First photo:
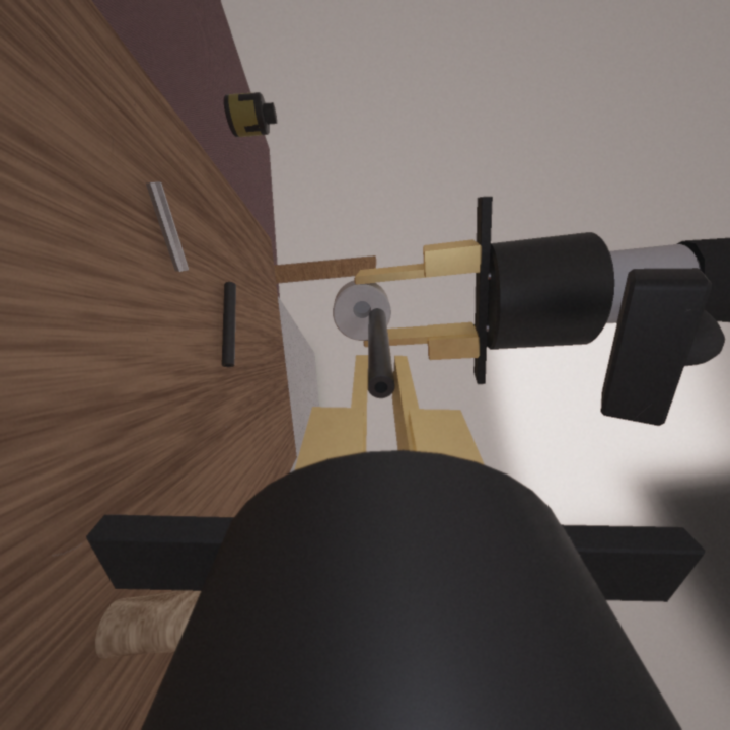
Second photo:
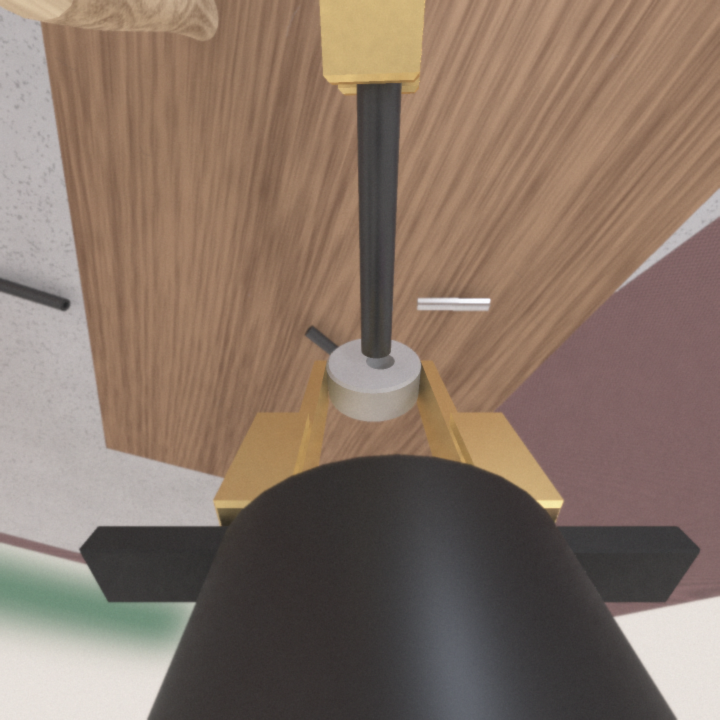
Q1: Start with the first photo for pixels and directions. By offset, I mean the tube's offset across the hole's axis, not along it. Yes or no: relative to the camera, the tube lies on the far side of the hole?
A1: Yes
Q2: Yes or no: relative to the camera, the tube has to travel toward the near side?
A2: Yes
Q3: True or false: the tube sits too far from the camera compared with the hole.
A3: True
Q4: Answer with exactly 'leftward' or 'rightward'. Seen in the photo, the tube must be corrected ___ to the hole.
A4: leftward
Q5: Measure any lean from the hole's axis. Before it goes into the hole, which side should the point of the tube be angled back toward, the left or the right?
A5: It should be angled back toward the left.
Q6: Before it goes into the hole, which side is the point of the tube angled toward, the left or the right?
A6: It's angled toward the right.
